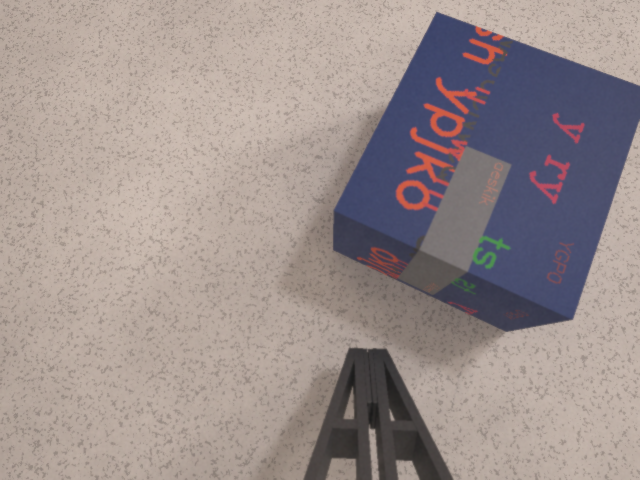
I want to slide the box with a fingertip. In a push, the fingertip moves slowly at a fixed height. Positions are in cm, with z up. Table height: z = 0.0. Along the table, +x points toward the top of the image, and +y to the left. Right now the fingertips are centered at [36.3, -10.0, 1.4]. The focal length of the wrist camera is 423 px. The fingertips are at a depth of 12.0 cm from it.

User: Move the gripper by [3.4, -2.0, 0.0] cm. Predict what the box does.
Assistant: It slides along with almost no turn.

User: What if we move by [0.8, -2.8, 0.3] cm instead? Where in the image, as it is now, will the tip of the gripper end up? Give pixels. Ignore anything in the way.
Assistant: [467, 333]
